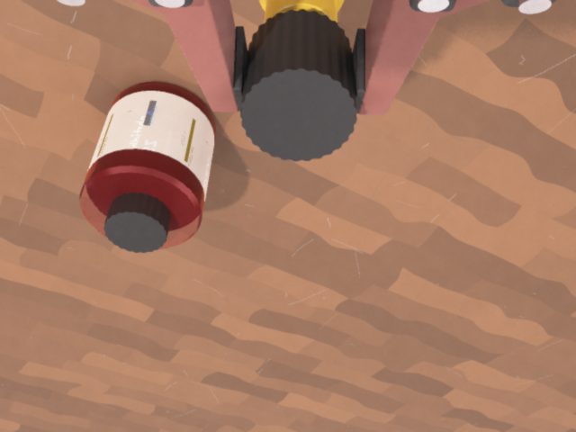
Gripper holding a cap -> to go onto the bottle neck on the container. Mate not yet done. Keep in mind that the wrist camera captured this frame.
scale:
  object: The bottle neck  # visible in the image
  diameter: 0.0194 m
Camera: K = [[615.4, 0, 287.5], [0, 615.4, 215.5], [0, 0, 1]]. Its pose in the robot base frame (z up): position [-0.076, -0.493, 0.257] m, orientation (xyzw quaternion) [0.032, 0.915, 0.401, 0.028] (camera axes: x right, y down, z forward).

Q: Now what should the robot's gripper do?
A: It's lined up and straight, so guide it straight on.
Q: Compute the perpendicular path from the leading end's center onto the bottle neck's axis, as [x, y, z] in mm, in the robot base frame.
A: [0.0, 0.0, 0.0]
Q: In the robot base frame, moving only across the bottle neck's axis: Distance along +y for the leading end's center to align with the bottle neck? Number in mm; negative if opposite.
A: 0.0
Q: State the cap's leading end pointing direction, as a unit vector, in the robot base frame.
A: [0.00, 0.00, -1.00]
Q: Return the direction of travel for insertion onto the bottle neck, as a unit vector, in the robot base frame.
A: [0.00, 0.00, -1.00]
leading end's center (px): (299, 57)
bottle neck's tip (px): (300, 39)
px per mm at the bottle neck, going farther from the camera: 3.5
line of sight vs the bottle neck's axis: 31 degrees
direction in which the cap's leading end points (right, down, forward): [0.03, -0.74, 0.68]
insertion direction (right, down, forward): [0.03, -0.73, 0.68]
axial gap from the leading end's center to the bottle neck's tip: 8.4 mm
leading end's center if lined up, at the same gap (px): (300, 57)
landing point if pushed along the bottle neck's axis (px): (300, 38)
